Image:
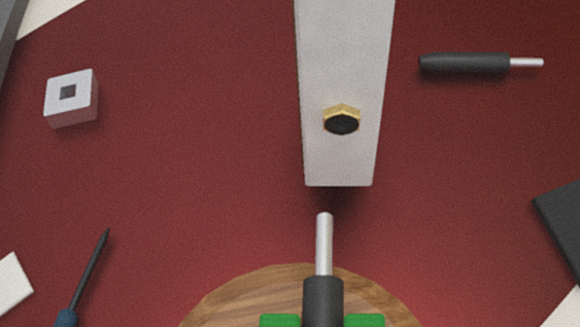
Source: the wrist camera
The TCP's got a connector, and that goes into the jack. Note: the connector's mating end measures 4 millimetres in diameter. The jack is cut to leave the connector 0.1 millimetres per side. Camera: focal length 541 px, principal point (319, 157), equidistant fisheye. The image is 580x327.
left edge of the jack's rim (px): (332, 124)
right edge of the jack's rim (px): (350, 124)
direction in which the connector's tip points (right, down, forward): [0.02, -0.82, 0.57]
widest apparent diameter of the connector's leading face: 11 px
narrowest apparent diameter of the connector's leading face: 5 px
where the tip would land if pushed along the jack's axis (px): (324, 155)
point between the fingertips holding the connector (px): (322, 321)
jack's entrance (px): (341, 124)
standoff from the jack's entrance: 18 mm

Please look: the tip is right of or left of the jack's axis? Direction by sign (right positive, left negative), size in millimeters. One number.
-4

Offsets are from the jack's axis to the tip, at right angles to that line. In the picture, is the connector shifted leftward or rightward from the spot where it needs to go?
It's shifted leftward.
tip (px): (324, 215)

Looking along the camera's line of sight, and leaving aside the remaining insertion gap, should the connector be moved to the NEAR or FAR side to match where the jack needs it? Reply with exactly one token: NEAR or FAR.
NEAR

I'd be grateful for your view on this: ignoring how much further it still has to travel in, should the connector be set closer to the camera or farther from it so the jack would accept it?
closer

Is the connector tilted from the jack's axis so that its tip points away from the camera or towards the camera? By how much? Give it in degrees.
away, 1.4°
